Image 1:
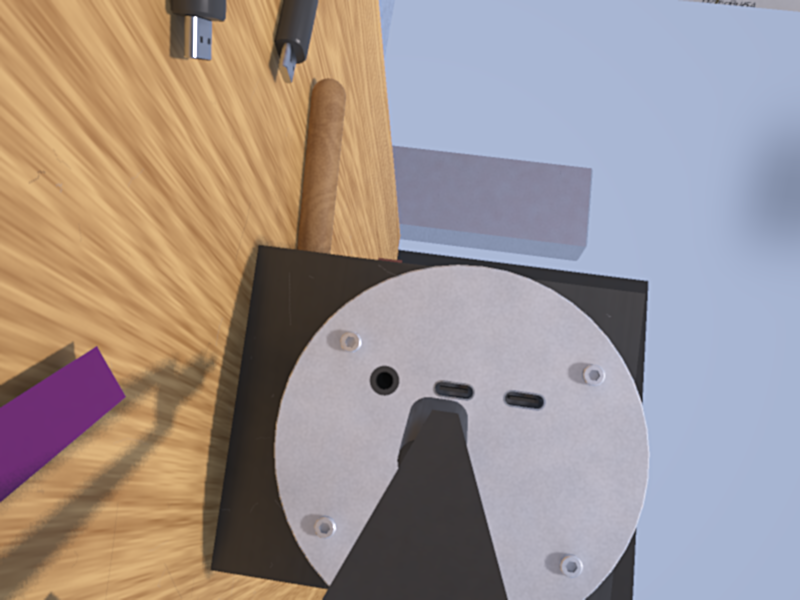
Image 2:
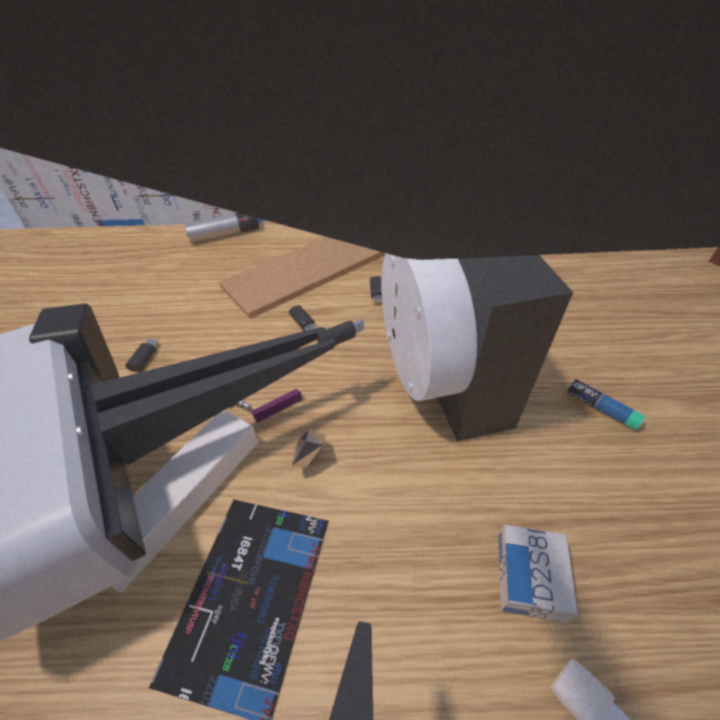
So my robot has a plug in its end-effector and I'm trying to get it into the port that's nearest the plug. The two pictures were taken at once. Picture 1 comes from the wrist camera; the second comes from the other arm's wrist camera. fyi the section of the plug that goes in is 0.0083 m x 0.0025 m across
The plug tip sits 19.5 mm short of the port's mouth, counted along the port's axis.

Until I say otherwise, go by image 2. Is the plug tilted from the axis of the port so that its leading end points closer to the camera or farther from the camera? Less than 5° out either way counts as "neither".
farther
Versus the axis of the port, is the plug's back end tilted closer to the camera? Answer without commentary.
yes
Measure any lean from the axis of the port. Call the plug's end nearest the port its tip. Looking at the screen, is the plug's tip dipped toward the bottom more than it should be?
No
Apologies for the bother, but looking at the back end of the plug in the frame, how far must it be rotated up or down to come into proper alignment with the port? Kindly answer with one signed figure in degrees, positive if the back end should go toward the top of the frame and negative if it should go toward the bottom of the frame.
+11.1°
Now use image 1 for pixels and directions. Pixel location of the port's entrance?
[453, 390]
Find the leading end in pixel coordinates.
[440, 404]
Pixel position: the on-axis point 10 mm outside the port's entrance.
[454, 393]
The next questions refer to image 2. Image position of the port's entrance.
[395, 312]
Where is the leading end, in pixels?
[363, 324]
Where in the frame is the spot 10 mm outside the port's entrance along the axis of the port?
[378, 315]
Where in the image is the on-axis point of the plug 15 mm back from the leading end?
[340, 333]
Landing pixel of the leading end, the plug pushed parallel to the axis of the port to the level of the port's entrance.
[395, 318]
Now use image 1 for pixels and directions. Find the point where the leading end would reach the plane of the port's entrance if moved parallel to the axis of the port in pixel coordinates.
[441, 397]
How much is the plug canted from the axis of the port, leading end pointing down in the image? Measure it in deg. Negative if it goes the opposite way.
-15.3
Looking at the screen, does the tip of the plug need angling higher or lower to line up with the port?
Lower
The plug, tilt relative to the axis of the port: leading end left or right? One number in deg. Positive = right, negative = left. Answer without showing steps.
2.8
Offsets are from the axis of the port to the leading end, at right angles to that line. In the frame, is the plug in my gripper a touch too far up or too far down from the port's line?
down
